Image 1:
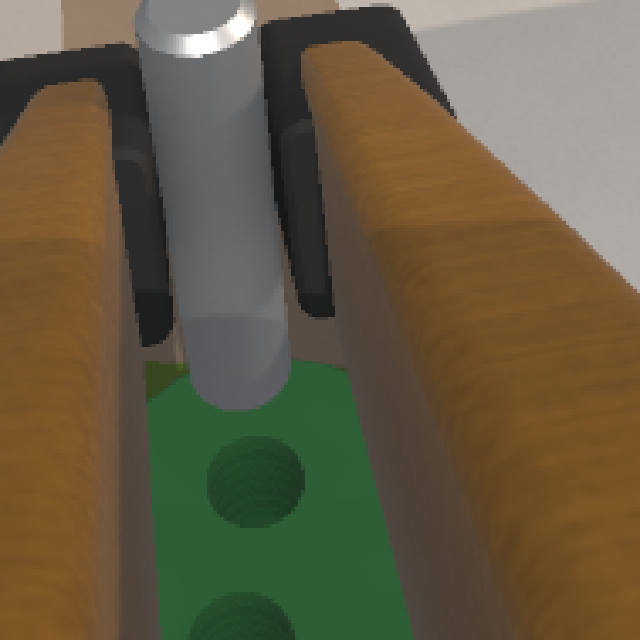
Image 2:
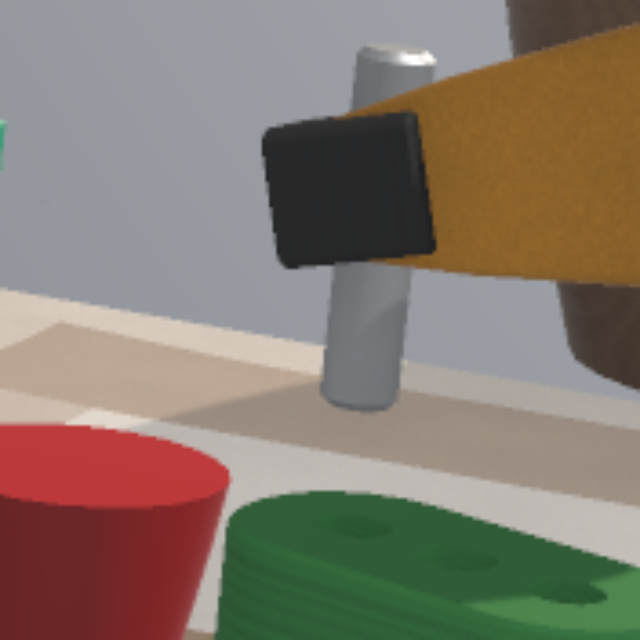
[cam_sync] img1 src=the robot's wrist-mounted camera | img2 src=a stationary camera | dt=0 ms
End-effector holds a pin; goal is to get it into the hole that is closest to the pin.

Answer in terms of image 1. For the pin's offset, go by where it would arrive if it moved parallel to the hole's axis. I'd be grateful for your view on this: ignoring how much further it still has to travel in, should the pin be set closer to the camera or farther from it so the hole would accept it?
closer
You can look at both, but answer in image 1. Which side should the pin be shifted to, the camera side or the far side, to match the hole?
The camera side, 1 mm.
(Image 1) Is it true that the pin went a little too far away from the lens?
Yes
